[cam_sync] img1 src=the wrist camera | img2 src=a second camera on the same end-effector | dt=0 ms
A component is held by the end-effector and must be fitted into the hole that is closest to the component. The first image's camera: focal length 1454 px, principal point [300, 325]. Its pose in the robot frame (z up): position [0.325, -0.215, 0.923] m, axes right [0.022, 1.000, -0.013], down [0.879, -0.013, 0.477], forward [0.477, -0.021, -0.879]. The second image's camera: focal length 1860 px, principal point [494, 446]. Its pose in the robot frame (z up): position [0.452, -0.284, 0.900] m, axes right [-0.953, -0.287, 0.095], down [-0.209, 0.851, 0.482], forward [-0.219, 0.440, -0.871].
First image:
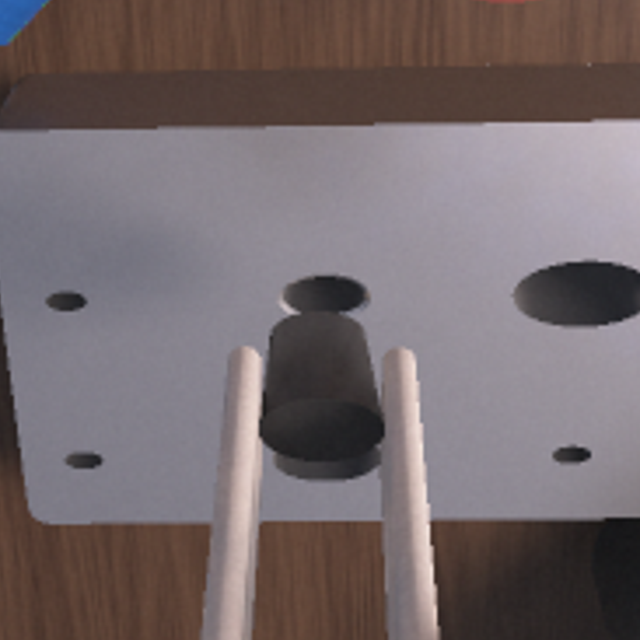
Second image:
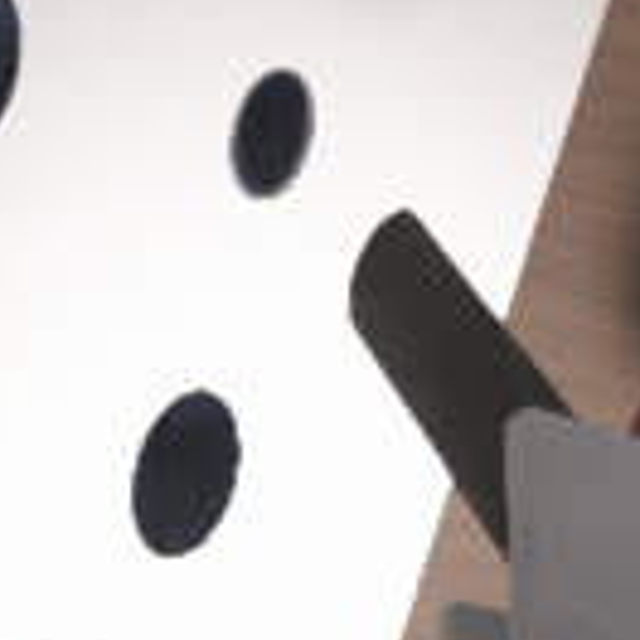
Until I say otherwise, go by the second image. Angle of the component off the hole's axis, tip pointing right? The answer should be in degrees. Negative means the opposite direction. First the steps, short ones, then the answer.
Tip at [385, 274]
20 mm back along its center line: [463, 382]
If it were straight, that would be at [396, 369]
The difference has a component of 68.2 px right
At about 11.71 px/mm, that's 68.2 / 11.71 = 5.8 mm
Its back end leans asin(5.8 / 20) = 17° that way, so its tip points left
So: -17
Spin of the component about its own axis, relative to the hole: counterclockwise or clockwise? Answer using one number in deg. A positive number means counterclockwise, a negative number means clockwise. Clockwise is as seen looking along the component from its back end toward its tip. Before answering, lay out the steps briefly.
Across its tip, its midline runs from [365, 337] to [406, 209]
Matched to the hole, that would run from [367, 337] to [405, 209]
So it's rolled about 1° clockwise
So: -1
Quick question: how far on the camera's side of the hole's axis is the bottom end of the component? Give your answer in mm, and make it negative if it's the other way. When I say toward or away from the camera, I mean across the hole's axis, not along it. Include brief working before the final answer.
The second image: tip at [385, 274], hole at [271, 135]
The first image: tip at [317, 335], hole at [324, 298]
Let g be the gap along the axis, d the offset away from the second image's camera, and s the offset to the right in the second image
s ≈ 10.9 mm
In the second image it looks 12.4 mm out along the axis: 0.33 g + 0.94 d - 0.07 s = 12.4
In the first image it looks 5.4 mm out along the axis: 0.46 g - 0.26 d - 0.85 s = 5.4
Solving: g = 33.2 mm, d = 2.3 mm
So: -2.3
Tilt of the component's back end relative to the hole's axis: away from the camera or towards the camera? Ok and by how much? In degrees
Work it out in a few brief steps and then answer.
Tip at [385, 274]
20 mm back along its center line: [463, 382]
If it were straight, that would be at [396, 369]
The difference has a component of 21.2 px away from the camera
At about 10.47 px/mm, that's 21.2 / 10.47 = 2.0 mm
Its back end leans asin(2.0 / 20) = 6° that way, so its tip points towards the camera
So: away, 6°
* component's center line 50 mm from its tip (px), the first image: [321, 420]
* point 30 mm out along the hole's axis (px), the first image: [324, 389]
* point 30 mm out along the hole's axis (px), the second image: [268, 242]
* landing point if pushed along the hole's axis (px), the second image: [372, 153]
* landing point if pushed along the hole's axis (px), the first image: [318, 238]
